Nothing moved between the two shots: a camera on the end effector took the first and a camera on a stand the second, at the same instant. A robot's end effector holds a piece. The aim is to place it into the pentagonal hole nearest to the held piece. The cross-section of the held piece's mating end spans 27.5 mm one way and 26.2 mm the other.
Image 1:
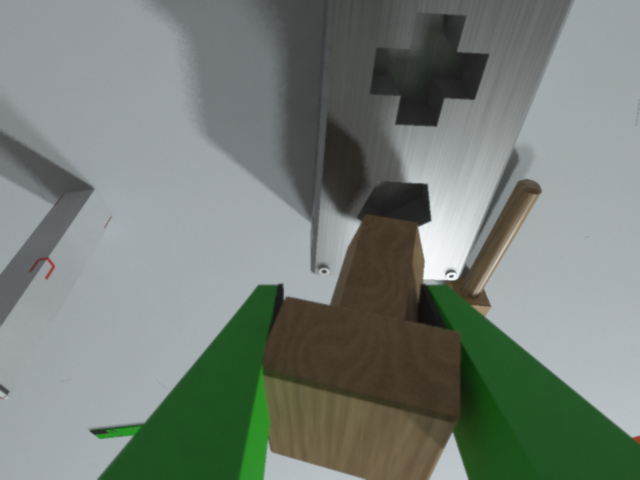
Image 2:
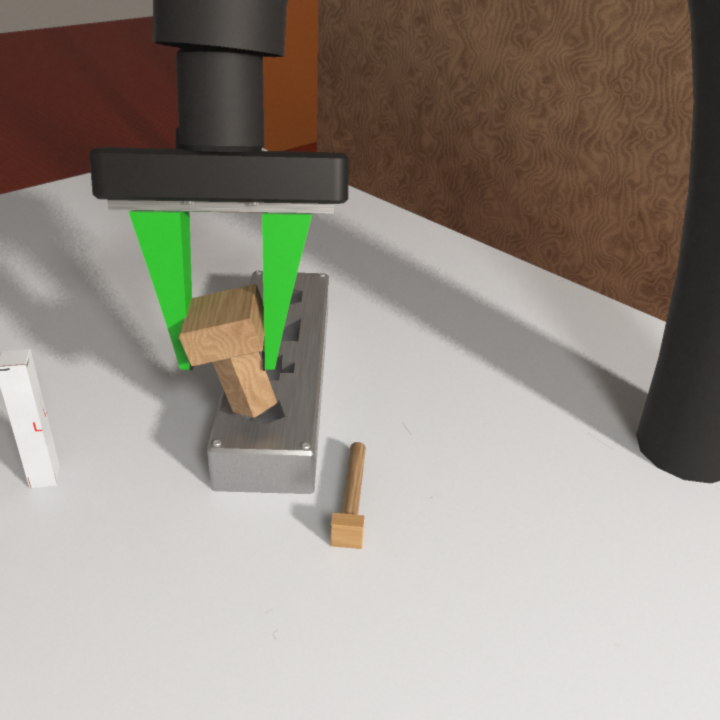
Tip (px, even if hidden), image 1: x=387, y=242
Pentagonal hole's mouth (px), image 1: x=396, y=209
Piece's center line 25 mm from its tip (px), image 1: x=376, y=295
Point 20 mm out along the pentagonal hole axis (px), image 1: x=405, y=248
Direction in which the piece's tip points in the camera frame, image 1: [0.26, -0.63, 0.73]
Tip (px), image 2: x=256, y=404
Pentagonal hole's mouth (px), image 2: x=263, y=411
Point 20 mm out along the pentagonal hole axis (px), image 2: x=262, y=385
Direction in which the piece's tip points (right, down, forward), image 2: [0.22, 0.80, 0.55]
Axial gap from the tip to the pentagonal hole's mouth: 10.5 mm
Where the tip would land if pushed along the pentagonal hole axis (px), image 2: x=256, y=417
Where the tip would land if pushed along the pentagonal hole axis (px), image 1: x=383, y=223

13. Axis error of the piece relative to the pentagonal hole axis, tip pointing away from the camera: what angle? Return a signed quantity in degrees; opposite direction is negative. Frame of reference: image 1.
5

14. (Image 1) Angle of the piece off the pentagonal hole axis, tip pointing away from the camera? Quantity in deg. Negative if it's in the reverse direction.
5

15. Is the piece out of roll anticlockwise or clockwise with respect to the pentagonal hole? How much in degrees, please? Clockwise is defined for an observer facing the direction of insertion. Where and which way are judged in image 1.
Anticlockwise, 3 deg

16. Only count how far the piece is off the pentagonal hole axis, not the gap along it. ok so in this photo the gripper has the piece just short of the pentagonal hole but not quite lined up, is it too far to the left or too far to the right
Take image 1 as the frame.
too far to the left

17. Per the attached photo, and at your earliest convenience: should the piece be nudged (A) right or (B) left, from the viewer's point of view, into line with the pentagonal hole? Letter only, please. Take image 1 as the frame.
A

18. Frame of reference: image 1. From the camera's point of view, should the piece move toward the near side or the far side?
Toward the near side.
